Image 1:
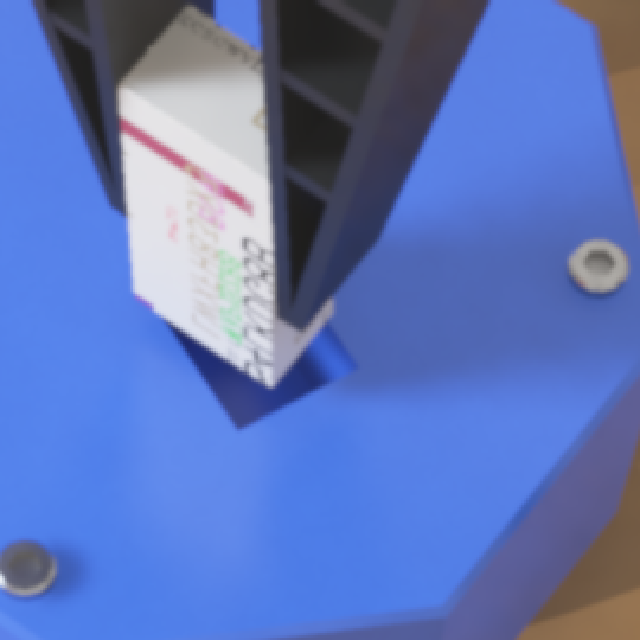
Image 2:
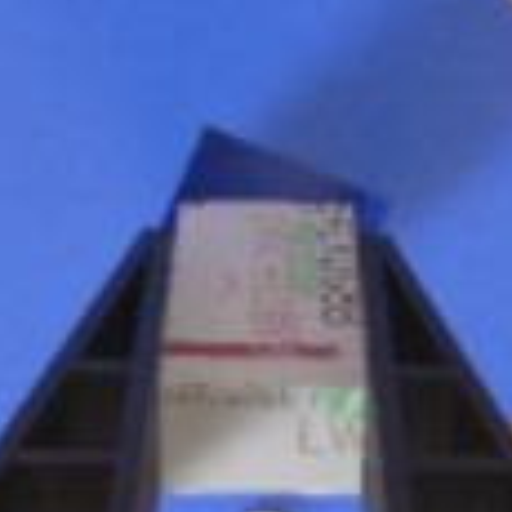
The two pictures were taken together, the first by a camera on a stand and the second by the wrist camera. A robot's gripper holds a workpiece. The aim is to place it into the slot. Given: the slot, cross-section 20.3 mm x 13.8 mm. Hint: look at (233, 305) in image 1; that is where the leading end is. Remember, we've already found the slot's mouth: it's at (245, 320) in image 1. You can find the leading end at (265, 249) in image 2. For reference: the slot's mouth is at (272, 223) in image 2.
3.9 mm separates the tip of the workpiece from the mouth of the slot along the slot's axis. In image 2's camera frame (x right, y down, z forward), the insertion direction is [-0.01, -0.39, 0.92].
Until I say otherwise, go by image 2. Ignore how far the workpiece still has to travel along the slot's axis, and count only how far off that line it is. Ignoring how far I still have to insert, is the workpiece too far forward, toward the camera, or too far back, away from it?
It's too far back.

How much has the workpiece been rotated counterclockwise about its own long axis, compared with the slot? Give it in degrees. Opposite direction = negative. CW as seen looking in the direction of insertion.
+23

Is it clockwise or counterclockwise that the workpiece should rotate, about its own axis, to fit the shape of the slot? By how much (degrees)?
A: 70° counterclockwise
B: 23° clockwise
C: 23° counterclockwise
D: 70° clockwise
B

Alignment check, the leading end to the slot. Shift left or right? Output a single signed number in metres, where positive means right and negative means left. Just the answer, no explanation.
+0.0006

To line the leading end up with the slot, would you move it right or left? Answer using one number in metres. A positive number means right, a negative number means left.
+0.0006

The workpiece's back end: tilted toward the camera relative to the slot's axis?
no

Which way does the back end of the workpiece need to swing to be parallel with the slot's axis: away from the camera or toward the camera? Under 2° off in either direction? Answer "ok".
toward

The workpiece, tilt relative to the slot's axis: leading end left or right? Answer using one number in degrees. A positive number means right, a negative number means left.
0
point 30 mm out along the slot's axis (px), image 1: (251, 148)
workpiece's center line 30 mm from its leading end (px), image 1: (230, 142)
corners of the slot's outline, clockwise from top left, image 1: (132, 273), (252, 212), (359, 367), (237, 431)
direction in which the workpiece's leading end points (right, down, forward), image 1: [0.03, 0.31, 0.95]
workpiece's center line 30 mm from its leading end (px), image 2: (262, 394)
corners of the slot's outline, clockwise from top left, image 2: (205, 123), (394, 203), (336, 320), (151, 244)
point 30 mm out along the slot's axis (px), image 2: (269, 347)
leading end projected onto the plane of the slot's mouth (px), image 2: (266, 235)
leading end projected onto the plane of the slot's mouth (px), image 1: (233, 326)

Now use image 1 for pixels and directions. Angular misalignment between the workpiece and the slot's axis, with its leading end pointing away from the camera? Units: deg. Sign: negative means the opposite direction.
+2

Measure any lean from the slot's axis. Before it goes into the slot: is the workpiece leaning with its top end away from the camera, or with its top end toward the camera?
toward
